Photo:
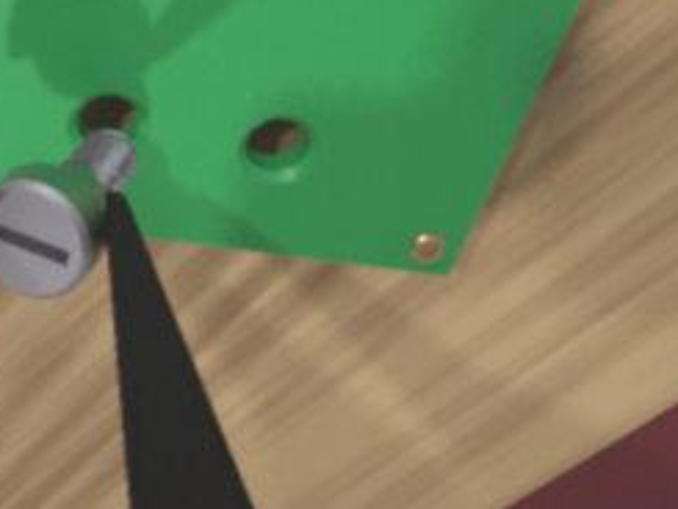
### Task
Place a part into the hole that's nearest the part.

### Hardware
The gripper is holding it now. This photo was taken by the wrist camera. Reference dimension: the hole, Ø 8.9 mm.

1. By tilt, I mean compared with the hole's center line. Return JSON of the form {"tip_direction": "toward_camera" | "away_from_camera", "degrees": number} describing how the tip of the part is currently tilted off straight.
{"tip_direction": "away_from_camera", "degrees": 14}

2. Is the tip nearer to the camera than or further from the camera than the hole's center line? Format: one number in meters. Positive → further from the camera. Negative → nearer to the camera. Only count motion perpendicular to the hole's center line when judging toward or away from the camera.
0.000

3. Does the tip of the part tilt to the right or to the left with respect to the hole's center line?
right

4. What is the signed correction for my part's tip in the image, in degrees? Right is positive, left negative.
-22°

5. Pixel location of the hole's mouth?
[108, 127]

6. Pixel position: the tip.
[111, 156]

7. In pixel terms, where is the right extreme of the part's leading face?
[138, 158]

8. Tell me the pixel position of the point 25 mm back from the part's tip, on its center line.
[37, 233]

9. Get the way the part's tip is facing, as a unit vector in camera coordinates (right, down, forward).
[0.41, -0.41, 0.81]

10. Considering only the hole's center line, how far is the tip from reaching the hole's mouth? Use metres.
0.007 m

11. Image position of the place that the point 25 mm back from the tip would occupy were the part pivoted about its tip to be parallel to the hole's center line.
[120, 278]

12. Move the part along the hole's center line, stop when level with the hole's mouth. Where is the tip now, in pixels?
[109, 125]
